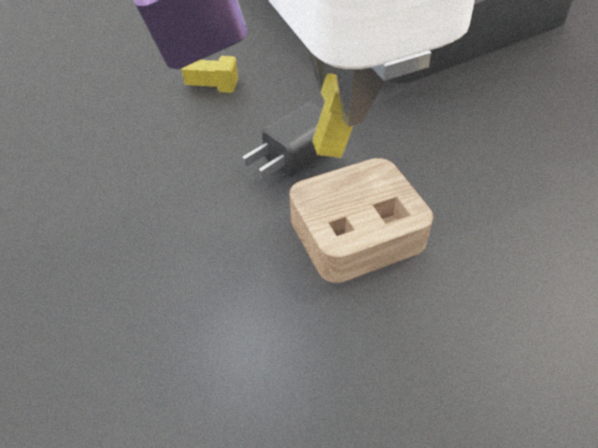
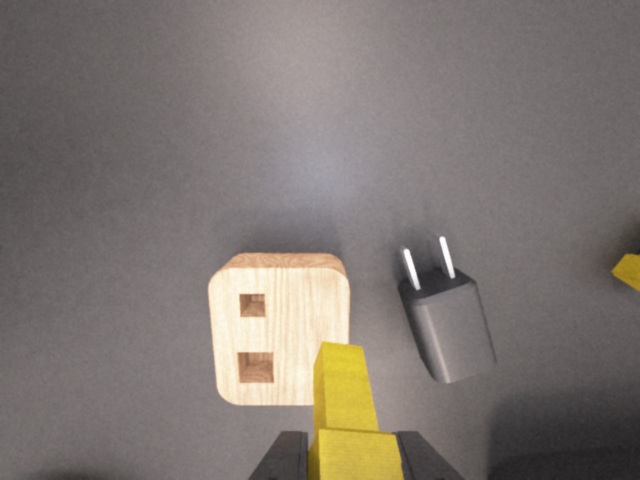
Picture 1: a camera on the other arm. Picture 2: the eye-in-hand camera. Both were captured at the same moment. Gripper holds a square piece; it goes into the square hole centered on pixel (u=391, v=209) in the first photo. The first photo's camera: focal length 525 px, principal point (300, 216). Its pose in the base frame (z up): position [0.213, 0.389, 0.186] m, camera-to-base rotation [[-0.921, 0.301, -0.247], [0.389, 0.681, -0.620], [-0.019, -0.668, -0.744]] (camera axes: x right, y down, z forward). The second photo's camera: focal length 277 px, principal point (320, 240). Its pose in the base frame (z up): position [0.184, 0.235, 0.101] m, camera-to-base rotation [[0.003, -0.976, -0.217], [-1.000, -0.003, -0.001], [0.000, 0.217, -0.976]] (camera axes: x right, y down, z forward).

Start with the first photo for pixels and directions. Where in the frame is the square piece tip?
(326, 149)
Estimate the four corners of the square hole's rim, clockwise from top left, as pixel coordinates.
(371, 204), (396, 195), (411, 214), (385, 223)
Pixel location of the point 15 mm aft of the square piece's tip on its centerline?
(336, 120)
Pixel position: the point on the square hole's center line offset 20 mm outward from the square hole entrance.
(396, 176)
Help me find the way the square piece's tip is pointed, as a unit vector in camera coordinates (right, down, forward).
[-0.26, 0.75, 0.60]
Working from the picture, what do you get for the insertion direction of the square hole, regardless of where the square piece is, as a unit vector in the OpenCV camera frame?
[0.02, 0.67, 0.74]
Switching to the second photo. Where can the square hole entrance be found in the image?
(255, 368)
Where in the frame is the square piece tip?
(336, 355)
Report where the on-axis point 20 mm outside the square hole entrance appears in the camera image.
(240, 414)
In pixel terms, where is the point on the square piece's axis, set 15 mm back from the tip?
(342, 412)
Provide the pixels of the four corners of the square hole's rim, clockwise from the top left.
(237, 352), (272, 352), (273, 383), (239, 383)
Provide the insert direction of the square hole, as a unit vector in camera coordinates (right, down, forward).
[0.00, -0.22, 0.98]
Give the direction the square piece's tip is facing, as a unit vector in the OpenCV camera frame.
[-0.04, -0.52, 0.85]
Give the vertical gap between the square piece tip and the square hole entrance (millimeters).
19.7
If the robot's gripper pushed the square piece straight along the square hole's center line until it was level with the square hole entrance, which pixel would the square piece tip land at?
(333, 320)
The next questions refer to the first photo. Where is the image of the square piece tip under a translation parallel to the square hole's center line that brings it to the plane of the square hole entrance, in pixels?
(325, 181)
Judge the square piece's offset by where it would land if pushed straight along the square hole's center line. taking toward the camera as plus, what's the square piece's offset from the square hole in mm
-14.1 mm
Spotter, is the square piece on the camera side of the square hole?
No
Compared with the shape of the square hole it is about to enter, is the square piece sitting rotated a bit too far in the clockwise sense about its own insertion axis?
Yes
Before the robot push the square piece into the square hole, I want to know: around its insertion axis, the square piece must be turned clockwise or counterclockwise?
Counterclockwise
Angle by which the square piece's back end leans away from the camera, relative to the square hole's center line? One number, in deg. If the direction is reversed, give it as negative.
11.7
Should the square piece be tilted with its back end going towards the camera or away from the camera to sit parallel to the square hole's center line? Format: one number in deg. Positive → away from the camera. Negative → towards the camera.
-11.7
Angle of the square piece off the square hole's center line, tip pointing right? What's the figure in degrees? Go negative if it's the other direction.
-14.8
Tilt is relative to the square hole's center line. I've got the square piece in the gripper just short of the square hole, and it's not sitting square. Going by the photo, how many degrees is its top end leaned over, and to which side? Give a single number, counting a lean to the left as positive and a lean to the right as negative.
-14.8°
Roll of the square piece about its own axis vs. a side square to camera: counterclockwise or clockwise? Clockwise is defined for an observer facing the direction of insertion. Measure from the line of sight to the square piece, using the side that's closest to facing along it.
counterclockwise
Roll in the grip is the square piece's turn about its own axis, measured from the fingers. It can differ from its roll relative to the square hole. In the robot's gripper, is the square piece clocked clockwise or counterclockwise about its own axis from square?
clockwise
